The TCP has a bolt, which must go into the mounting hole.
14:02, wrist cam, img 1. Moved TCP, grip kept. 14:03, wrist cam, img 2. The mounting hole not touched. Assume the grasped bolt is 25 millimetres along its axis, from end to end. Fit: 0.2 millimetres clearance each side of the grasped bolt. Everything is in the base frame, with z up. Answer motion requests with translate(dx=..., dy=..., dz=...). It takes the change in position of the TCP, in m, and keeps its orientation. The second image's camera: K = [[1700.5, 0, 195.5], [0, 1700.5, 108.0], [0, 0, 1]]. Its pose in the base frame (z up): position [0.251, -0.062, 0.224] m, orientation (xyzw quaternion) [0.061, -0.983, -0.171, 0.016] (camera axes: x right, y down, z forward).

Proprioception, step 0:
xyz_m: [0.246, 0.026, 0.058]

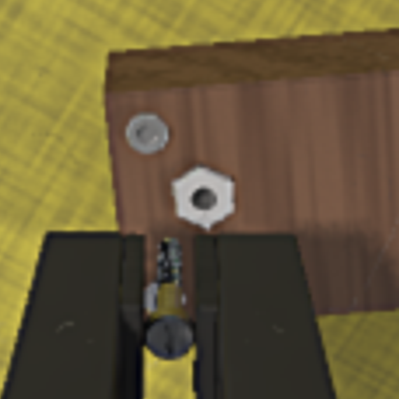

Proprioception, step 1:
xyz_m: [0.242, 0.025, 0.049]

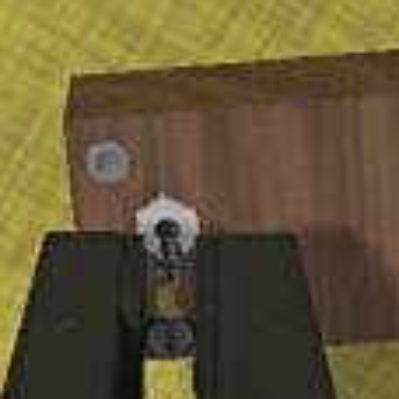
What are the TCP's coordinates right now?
[0.242, 0.025, 0.049]

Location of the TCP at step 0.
[0.246, 0.026, 0.058]
